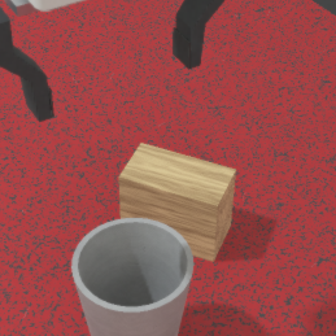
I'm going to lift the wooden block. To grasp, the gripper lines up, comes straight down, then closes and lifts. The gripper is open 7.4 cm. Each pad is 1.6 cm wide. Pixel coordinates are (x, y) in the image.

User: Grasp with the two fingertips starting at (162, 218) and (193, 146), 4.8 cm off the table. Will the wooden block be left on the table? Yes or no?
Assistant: No
